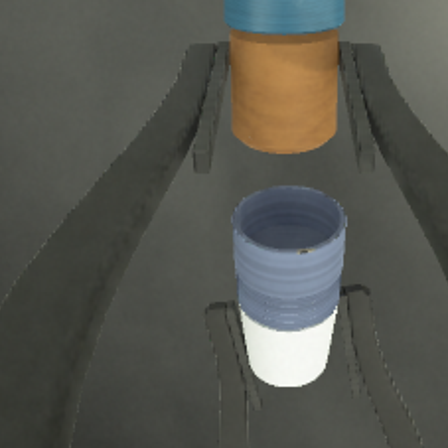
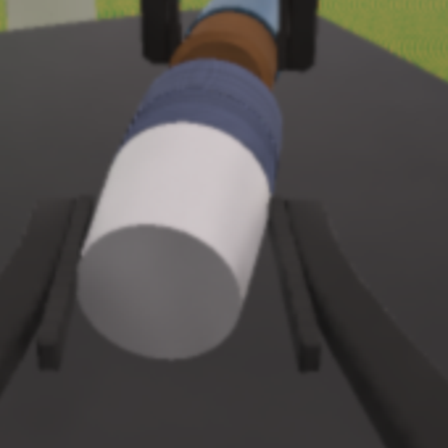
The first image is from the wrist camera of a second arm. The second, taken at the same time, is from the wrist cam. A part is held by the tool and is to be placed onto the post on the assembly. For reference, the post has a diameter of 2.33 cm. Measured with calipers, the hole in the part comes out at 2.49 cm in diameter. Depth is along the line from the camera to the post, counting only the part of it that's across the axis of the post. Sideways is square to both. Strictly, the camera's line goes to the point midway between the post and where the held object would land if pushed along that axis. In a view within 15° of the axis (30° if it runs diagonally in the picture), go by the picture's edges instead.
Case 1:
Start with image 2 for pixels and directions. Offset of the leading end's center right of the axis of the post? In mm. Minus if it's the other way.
2

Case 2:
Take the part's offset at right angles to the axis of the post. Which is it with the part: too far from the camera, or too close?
Too far from the camera, 2 mm.

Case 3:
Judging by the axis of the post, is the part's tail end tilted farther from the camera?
yes

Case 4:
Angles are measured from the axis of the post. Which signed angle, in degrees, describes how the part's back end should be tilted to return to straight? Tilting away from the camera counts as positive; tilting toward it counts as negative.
-7°
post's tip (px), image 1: [284, 136]
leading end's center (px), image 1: [289, 216]
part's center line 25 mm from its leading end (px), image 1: [288, 290]
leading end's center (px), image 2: [210, 126]
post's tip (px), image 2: [218, 83]
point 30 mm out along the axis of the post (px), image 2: [198, 126]
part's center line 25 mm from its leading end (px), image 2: [190, 190]
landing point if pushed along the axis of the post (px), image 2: [223, 94]
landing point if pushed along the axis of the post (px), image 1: [289, 132]
